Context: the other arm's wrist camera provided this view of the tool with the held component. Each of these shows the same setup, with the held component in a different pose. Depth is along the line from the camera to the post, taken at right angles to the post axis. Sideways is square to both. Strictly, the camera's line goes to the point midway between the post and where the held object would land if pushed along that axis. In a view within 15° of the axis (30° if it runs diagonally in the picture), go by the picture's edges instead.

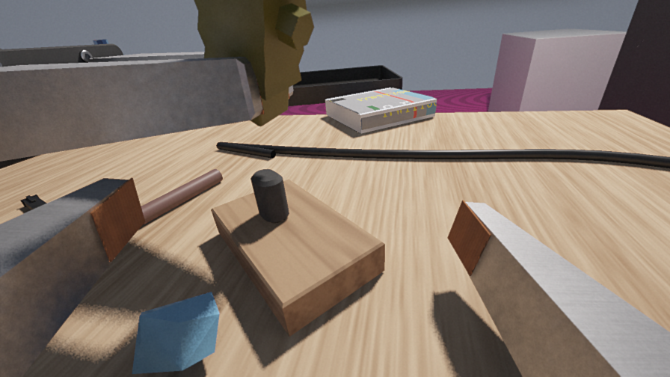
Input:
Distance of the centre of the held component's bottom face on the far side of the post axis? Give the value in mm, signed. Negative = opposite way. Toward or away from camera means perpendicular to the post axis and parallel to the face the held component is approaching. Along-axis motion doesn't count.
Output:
2.7
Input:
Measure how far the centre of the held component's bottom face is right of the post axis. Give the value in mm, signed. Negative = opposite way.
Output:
1.6
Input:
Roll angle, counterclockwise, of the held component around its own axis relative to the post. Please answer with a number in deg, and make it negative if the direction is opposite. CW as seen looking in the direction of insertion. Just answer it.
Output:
19
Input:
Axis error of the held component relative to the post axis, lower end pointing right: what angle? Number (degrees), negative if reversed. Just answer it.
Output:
-7
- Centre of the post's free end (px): (265, 174)
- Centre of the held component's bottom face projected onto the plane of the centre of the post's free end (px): (269, 171)

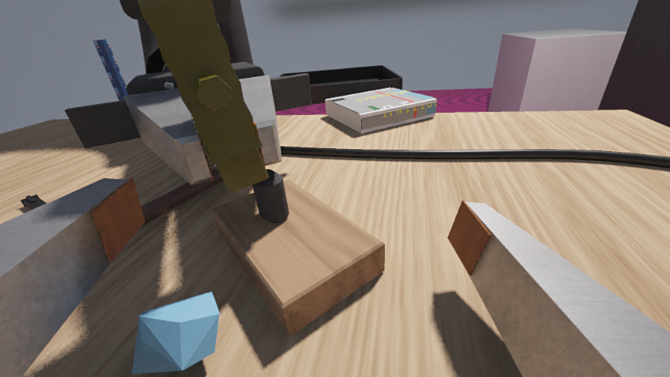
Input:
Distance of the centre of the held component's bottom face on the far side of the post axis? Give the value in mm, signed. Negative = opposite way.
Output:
-3.0
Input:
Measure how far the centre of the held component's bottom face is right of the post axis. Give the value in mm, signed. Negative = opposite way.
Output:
-8.4
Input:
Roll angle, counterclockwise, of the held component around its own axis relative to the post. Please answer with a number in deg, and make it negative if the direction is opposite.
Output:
-9
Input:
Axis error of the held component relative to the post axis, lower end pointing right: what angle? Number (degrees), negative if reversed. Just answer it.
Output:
7
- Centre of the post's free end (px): (265, 174)
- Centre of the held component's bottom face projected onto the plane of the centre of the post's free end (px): (245, 182)

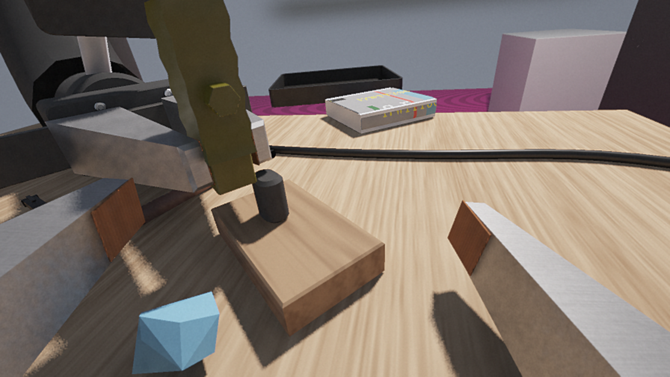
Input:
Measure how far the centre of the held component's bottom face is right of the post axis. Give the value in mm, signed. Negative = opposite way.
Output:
-14.3
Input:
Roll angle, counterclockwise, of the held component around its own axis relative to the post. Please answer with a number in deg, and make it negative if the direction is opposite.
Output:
0
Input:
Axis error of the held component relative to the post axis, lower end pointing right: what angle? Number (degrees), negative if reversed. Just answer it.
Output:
-1
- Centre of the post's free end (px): (265, 174)
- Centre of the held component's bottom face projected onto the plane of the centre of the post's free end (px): (230, 180)

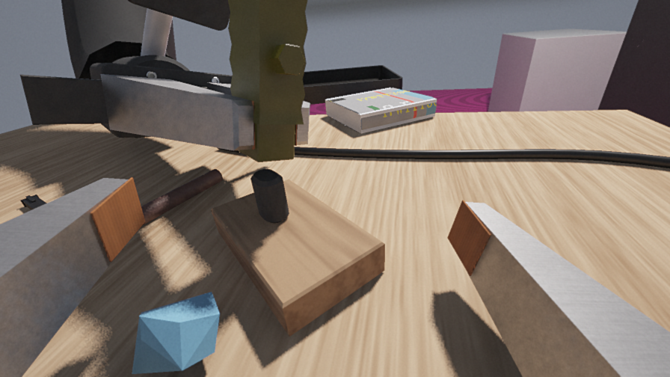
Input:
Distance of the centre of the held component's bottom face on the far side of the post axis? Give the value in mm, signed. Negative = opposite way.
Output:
0.4
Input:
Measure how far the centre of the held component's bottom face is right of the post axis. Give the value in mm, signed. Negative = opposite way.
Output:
1.6
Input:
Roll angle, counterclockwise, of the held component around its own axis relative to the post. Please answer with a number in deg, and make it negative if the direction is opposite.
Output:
0
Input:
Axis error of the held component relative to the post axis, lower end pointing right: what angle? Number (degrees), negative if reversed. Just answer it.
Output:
-12
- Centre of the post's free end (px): (265, 174)
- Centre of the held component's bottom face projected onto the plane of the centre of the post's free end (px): (269, 173)

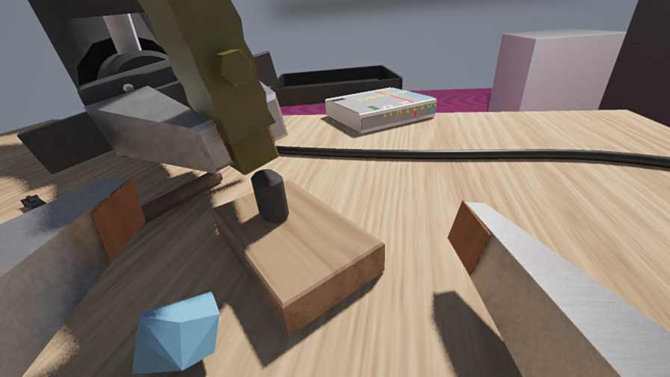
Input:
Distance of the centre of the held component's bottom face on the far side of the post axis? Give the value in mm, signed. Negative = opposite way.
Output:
-2.0
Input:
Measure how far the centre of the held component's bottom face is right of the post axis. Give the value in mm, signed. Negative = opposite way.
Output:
-4.4
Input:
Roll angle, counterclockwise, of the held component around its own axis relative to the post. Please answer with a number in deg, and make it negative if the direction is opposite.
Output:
4
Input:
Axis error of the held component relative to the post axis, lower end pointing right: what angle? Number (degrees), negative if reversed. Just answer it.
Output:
8
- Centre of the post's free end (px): (265, 174)
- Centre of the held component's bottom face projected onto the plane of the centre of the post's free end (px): (255, 179)

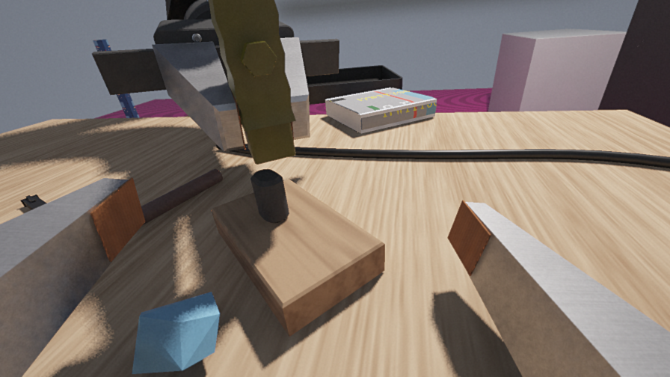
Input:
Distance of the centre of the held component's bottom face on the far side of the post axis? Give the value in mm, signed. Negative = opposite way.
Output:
-1.5
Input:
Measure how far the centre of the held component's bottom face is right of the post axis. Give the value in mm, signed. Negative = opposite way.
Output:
4.0
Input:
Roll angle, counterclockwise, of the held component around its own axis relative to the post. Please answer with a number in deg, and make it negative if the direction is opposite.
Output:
-15
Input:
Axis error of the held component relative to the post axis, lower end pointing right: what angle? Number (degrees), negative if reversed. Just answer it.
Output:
1
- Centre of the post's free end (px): (265, 174)
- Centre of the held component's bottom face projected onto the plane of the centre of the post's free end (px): (275, 174)

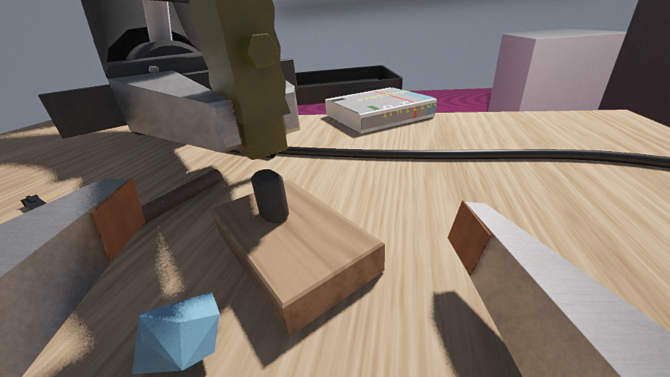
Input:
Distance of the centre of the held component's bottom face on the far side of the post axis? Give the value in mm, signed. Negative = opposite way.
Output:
0.0
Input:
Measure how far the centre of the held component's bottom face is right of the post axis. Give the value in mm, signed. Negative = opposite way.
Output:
0.0
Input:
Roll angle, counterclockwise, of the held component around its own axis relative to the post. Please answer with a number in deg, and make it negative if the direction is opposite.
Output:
0
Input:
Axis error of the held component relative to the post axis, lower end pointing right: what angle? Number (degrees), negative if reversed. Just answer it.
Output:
0
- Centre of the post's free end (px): (265, 174)
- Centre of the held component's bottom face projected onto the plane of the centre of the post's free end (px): (265, 174)

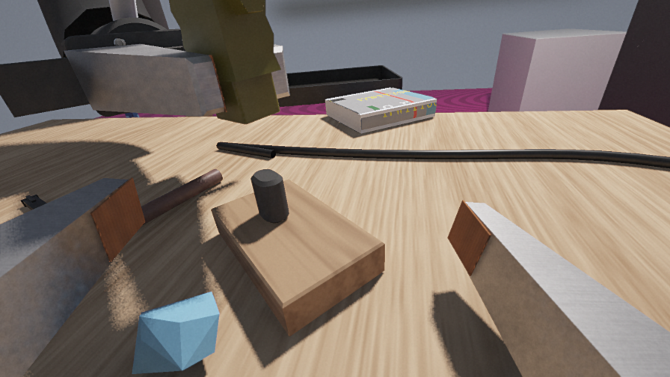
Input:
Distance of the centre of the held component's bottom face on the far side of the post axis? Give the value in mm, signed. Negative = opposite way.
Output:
-0.7
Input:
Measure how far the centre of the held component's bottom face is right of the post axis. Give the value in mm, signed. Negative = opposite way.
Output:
-1.5
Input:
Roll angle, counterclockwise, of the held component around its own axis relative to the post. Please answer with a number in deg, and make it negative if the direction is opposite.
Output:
11
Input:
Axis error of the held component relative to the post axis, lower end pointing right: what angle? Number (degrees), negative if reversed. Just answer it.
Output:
3
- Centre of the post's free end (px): (265, 174)
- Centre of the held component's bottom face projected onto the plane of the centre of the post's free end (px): (262, 176)
